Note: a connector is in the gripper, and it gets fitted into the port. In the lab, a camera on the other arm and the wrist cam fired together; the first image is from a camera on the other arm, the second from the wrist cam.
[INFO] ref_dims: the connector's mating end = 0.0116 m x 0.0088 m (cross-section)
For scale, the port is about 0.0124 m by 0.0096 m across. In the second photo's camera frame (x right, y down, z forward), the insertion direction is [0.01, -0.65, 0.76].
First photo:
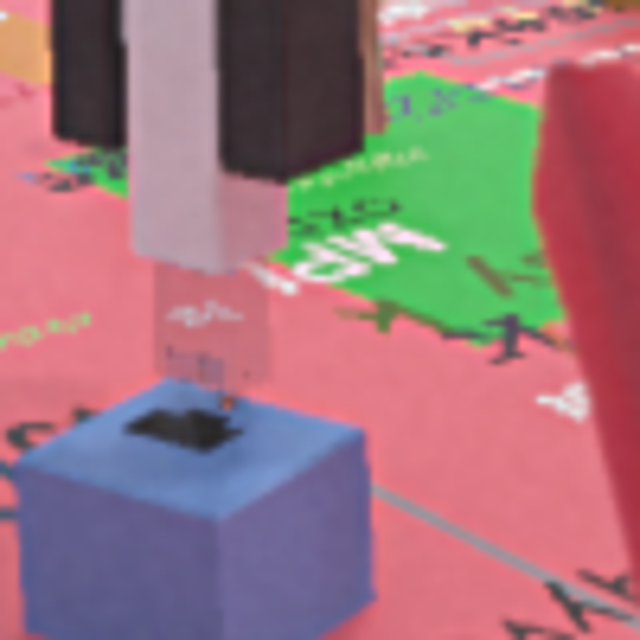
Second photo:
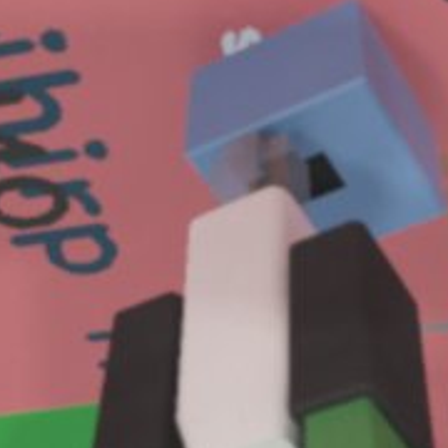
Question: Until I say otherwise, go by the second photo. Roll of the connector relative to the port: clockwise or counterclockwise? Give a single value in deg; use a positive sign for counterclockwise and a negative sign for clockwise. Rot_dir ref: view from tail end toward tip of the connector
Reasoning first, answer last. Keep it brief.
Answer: Across its tip, its midline runs from (222,180) to (297,147)
Matched to the port, that would run from (222,180) to (297,147)
So it's rolled about 0°
=> 0
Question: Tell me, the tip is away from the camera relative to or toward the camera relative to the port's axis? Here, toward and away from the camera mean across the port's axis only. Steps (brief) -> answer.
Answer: The second photo: tip at (259,164), port at (296,185)
The first photo: tip at (212,378), port at (181,430)
Let g be the gap along the axis, d the offset away from the second photo's camera, and s the offset to the right in the second photo
s ≈ -5.1 mm
In the second photo it looks -2.9 mm out along the axis: 0.66 g + 0.75 d + 0.02 s = -2.9
In the first photo it looks 5.5 mm out along the axis: 0.93 g - 0.15 d - 0.35 s = 5.5
Solving: g = 3.0 mm, d = -6.3 mm
=> toward
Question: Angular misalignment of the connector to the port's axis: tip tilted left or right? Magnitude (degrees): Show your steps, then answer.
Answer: Tip at (259,164)
30 mm back along its center line: (260,325)
If it were straight, that would be at (257,331)
The difference has a component of 2.9 px right
At about 8.62 px/mm, that's 2.9 / 8.62 = 0.3 mm
Its tail end leans asin(0.3 / 30) = 1° that way, so its tip points left
=> left, 1 deg
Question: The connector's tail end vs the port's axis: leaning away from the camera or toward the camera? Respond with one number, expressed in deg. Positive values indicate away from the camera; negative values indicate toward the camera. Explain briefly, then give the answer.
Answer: If it were straight, the connector would be seen about 40° from end-on
It's seen about 38° from end-on
Its tail end leans 40 - 38 = 2° toward the camera, so its tip points away from the camera
=> -2
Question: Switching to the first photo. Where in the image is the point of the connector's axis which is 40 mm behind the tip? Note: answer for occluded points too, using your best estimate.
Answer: (206,33)
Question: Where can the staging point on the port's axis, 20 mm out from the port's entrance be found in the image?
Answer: (171,255)
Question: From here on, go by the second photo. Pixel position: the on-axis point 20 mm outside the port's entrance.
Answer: (298,287)
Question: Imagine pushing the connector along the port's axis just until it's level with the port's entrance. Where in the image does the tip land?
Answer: (259,150)
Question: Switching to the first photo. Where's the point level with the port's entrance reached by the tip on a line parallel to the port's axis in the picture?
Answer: (213,403)
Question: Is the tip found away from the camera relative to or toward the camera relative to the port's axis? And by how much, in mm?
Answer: away, 7.2 mm
